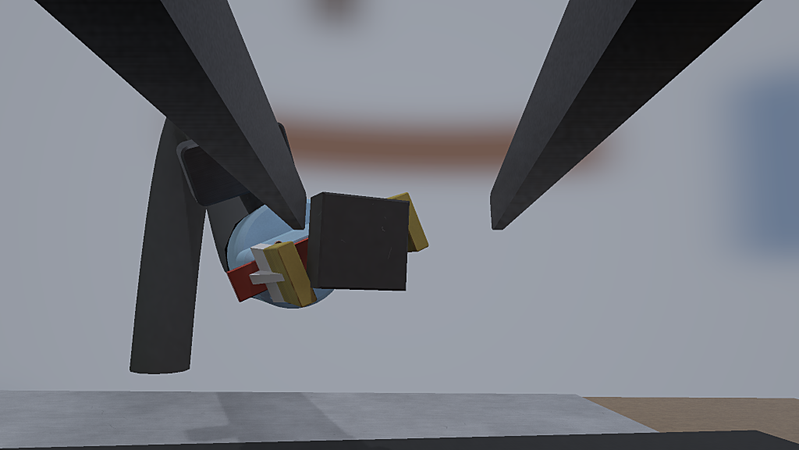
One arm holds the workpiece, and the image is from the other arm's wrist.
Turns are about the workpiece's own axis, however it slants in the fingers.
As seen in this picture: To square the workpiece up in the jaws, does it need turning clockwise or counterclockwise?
counterclockwise

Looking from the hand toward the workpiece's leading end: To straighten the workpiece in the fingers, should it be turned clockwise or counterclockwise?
clockwise
